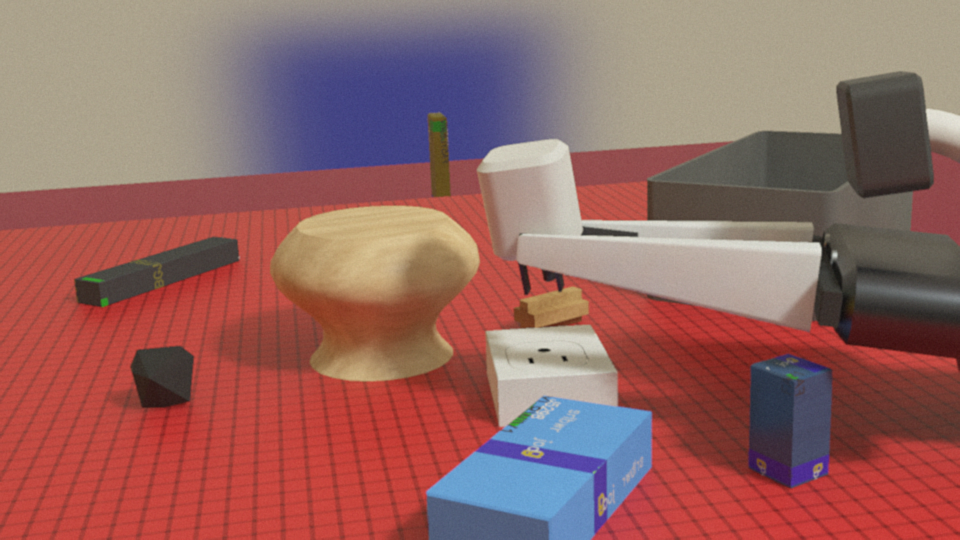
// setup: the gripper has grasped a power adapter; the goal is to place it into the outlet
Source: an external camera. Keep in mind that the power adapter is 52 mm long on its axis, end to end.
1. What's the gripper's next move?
Swing the power adapter's top 9° right and 4° to the far side, pivoting on its tip. Twist it 18° counterclockwise, as seen from its top. Shift the power adapter 1.1 mm left and 3.1 mm to the far side. Then slide it straight in.
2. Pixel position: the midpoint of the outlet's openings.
(546,355)
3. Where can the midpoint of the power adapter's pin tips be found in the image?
(547,285)
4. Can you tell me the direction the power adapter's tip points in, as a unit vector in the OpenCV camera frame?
[0.19, 0.93, 0.31]
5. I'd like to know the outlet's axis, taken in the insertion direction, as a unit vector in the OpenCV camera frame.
[0.04, 0.97, 0.25]
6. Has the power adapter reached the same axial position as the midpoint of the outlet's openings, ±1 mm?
no
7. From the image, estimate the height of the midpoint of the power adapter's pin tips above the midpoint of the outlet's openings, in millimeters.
28.3 mm
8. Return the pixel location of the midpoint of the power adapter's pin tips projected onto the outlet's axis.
(544,283)
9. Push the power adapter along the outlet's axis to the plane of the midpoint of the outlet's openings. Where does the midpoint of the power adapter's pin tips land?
(549,357)
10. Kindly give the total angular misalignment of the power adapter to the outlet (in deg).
10°
